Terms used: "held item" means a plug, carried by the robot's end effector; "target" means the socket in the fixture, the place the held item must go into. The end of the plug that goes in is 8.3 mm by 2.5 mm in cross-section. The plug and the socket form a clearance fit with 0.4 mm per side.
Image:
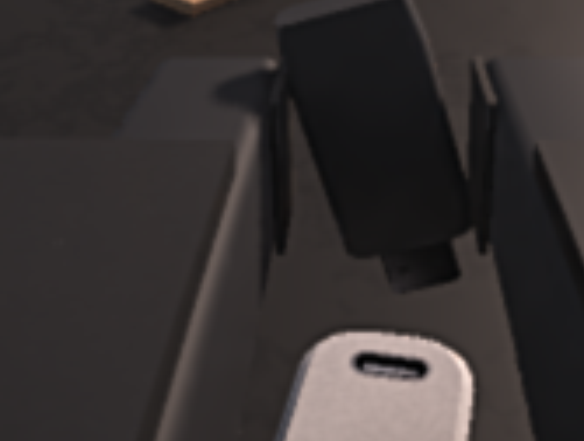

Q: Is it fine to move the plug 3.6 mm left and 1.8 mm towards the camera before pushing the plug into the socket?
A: Not yet. Tilt the plug's top 17.5° right and 5.4° towards the camera, pivoting on its tip. Turn it 10.1° clockwise, as seen from its top. Then make that move, and push it straight in.
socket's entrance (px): [391, 365]
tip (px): [426, 283]
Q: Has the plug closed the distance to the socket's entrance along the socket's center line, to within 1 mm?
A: no
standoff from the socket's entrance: 12.4 mm
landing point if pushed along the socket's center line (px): [421, 357]
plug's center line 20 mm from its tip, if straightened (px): [437, 136]
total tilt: 18.3°
